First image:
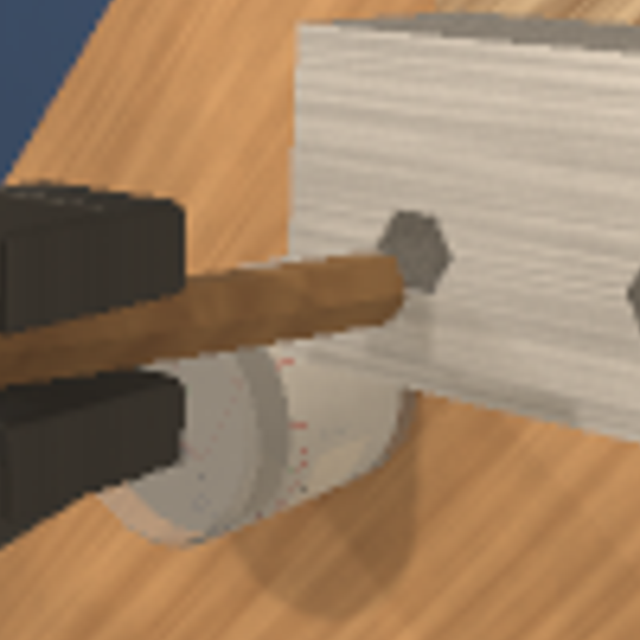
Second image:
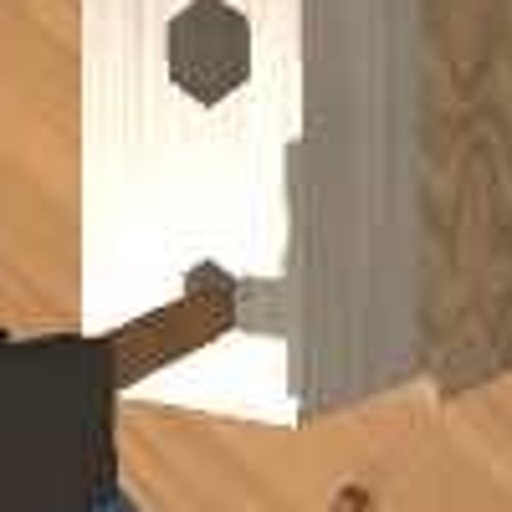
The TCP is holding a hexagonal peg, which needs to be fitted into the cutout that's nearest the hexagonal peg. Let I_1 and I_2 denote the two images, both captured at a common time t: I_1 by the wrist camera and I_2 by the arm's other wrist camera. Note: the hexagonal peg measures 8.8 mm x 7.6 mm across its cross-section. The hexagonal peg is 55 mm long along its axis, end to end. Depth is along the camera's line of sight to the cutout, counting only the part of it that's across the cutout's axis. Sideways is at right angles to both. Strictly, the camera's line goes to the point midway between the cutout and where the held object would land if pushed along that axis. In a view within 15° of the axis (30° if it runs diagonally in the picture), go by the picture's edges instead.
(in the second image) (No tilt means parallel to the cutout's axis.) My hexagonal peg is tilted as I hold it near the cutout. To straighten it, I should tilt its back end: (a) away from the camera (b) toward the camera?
b
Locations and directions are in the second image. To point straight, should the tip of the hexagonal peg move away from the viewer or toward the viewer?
away
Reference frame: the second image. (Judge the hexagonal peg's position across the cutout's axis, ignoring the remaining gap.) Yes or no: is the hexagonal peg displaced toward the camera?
Yes
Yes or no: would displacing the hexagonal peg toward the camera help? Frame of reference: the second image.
No
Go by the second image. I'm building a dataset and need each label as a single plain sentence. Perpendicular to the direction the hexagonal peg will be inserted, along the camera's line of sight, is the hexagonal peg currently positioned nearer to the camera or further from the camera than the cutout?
It is positioned nearer to the camera.
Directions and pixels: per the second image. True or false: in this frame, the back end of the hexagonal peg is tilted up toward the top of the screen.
False
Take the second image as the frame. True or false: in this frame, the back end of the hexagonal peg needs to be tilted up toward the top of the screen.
True
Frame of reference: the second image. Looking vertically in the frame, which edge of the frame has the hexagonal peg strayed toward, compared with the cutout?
The bottom edge
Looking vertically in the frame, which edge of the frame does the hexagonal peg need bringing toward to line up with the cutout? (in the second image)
The top edge
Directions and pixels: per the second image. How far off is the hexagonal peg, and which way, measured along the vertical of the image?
2.7 mm toward the bottom
